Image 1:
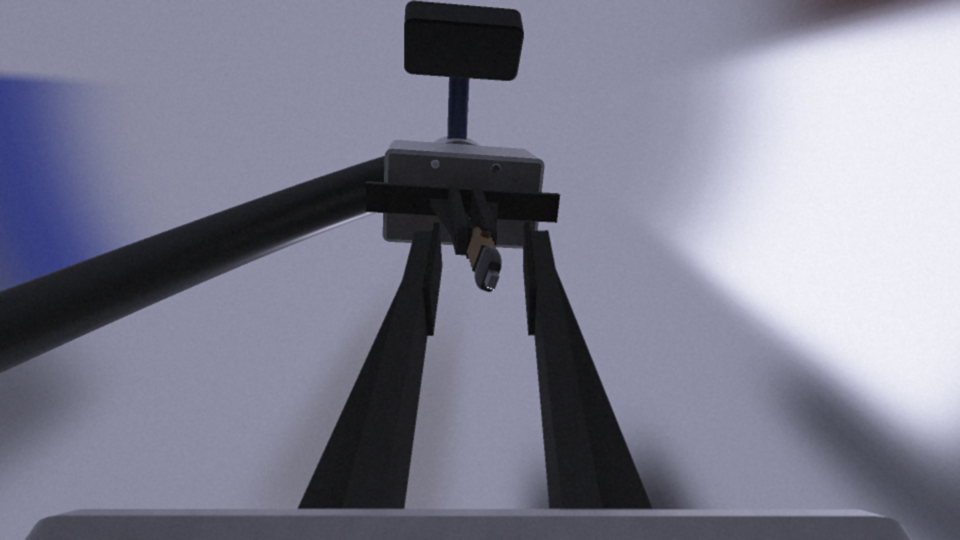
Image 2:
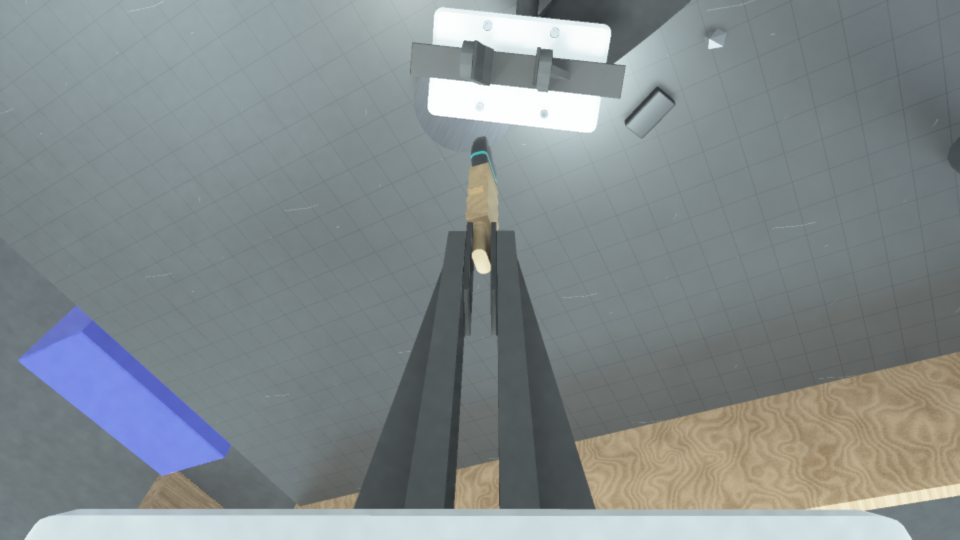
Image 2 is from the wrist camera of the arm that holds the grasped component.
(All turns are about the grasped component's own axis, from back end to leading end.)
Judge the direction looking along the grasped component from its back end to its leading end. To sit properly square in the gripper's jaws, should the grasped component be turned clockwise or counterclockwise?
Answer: Clockwise
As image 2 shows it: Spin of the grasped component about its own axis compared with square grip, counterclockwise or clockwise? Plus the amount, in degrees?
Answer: Counterclockwise, 16°
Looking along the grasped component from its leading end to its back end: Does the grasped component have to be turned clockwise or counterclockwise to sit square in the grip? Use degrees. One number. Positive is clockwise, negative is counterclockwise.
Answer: -16
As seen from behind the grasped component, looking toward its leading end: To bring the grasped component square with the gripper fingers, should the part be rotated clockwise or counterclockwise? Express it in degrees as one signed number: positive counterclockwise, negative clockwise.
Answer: -16
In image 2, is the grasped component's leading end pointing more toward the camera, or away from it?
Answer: Away
